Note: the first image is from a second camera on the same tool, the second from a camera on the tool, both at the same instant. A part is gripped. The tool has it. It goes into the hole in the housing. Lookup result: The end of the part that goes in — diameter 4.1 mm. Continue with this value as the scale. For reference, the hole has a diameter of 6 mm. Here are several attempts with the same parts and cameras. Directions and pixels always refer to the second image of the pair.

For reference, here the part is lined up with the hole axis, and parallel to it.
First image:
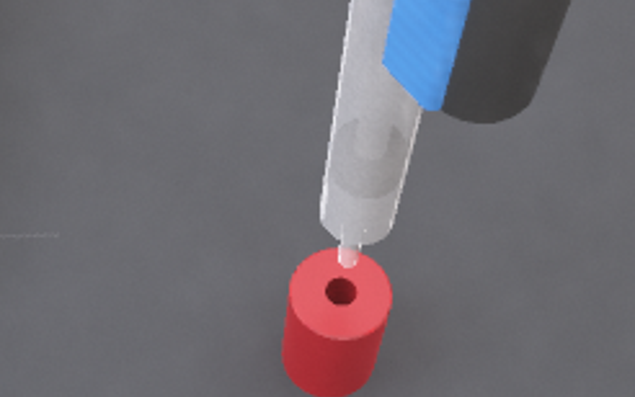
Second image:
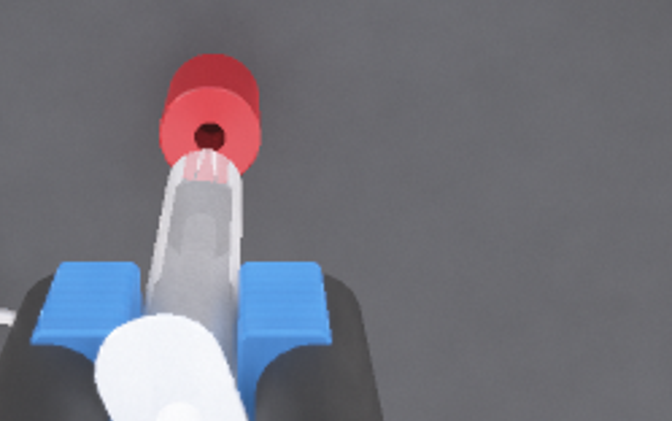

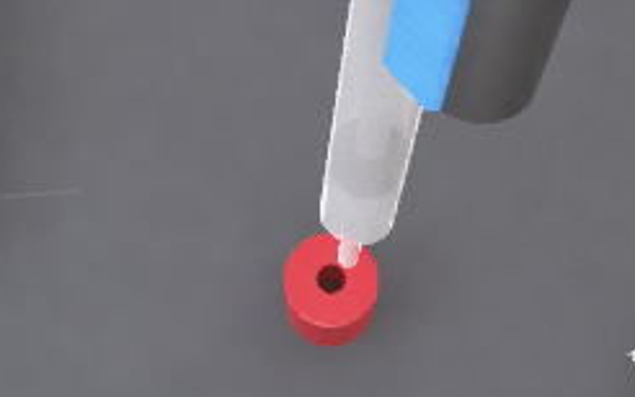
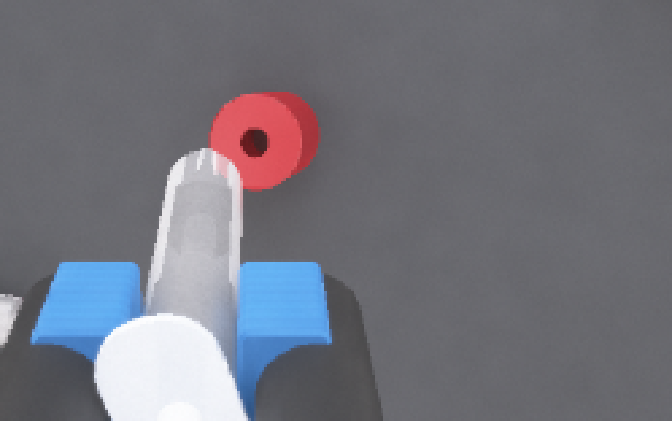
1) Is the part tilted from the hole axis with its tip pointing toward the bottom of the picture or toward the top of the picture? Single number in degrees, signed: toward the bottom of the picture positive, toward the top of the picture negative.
-14
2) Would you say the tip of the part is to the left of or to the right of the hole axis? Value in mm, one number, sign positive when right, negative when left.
-3.4
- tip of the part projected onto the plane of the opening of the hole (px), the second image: (238, 146)
